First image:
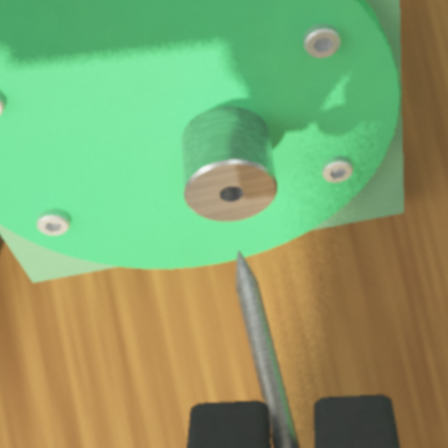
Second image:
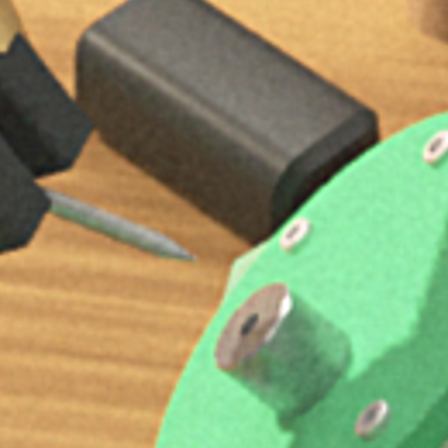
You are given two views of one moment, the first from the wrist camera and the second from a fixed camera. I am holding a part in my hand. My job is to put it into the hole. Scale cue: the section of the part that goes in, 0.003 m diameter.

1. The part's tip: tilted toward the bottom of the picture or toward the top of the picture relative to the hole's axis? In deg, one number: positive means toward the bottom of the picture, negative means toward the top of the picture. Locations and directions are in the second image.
-16

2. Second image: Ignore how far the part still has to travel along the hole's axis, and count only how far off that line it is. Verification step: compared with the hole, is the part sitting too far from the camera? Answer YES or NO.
NO

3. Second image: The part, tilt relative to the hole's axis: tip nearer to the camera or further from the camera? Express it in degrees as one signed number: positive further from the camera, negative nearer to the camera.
-8

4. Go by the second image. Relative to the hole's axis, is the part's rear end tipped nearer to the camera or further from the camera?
further
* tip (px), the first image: [238, 251]
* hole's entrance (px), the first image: [231, 194]
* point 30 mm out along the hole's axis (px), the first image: [251, 391]
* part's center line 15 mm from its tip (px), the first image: [267, 366]
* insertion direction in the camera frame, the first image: [-0.13, -0.68, 0.72]
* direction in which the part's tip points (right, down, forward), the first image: [-0.26, -0.83, 0.49]
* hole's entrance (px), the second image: [249, 324]
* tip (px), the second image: [194, 259]
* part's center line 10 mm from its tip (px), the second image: [121, 230]
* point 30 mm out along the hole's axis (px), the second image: [74, 185]
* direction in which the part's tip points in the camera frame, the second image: [0.88, 0.35, 0.32]
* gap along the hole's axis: 13 mm
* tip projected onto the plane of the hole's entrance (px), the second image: [266, 317]
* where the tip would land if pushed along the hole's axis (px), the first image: [231, 178]
